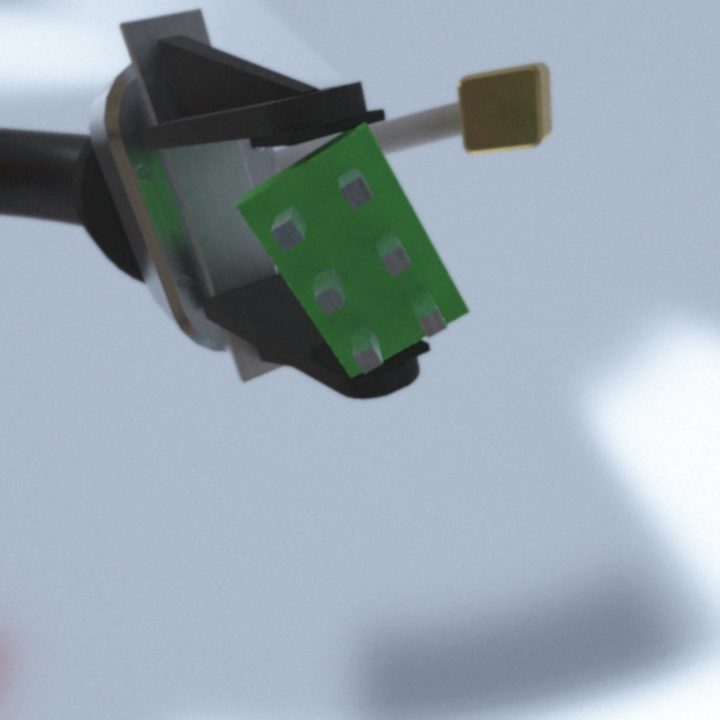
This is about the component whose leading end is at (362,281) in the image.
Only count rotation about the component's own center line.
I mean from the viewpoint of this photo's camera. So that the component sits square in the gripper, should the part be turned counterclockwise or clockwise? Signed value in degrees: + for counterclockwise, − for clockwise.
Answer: -18
